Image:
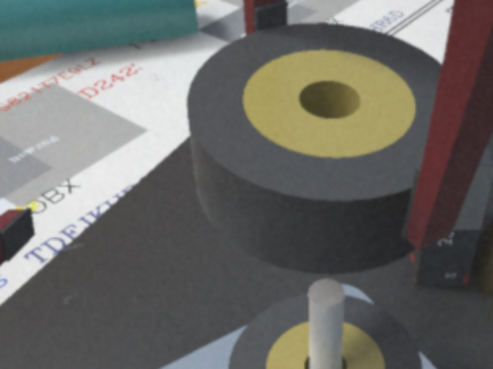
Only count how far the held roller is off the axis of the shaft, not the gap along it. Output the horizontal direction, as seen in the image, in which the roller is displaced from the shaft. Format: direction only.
left
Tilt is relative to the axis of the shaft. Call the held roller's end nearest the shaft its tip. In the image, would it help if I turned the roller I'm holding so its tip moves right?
Yes
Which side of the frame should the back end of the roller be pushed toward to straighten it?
Left
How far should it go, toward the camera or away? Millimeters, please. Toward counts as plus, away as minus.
+3.7 mm
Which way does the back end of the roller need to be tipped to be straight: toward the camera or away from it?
The back end needs to be tipped away from the camera.
